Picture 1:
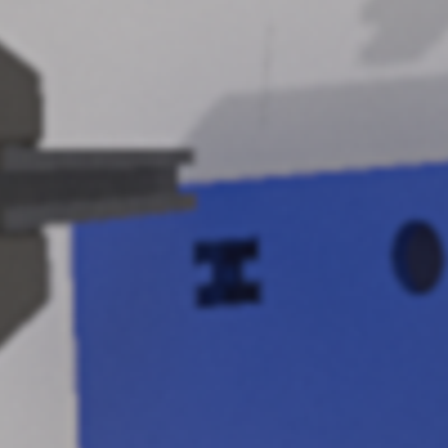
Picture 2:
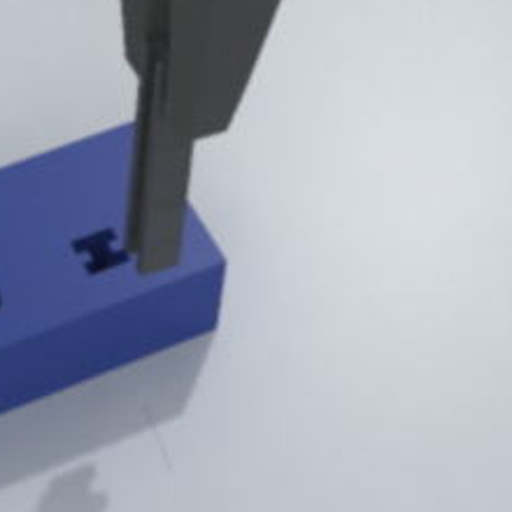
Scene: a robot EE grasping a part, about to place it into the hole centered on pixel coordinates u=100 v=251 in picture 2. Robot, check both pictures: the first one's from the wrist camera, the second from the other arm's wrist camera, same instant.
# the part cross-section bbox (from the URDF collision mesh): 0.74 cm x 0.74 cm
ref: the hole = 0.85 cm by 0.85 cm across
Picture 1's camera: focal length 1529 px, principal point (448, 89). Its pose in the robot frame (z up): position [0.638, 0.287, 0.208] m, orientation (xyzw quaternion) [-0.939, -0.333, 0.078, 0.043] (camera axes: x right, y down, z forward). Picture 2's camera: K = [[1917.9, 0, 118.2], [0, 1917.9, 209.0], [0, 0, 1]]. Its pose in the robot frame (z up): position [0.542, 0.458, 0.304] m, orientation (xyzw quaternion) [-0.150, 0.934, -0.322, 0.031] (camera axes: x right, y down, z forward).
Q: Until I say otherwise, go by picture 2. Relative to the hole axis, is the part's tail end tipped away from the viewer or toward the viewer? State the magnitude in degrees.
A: away, 6 deg

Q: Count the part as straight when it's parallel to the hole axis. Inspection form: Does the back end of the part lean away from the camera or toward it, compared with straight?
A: The back end leans 6° away from the camera.

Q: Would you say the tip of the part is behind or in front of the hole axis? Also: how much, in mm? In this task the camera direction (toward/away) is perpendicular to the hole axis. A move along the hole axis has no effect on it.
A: in front, 7.5 mm

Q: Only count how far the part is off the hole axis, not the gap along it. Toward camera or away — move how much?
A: 7.5 mm away from the camera.

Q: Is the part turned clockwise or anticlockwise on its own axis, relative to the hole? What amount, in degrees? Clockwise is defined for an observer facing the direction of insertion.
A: clockwise, 2 deg

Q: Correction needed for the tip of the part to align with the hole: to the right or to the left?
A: left
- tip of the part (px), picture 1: (166, 180)
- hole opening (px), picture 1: (227, 272)
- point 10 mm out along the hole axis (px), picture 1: (205, 271)
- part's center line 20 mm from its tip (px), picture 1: (99, 184)
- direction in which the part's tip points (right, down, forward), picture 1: [0.18, 0.04, 0.98]
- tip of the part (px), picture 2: (151, 256)
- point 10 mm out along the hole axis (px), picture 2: (102, 217)
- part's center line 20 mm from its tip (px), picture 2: (159, 176)
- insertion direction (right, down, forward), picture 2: [-0.04, 0.61, 0.79]
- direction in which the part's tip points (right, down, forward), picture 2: [-0.06, 0.69, 0.72]
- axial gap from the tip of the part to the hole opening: 9.6 mm
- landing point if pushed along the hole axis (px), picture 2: (148, 288)
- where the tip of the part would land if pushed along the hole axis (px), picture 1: (189, 186)

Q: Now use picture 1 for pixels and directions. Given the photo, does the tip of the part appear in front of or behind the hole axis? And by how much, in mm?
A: behind, 6.6 mm
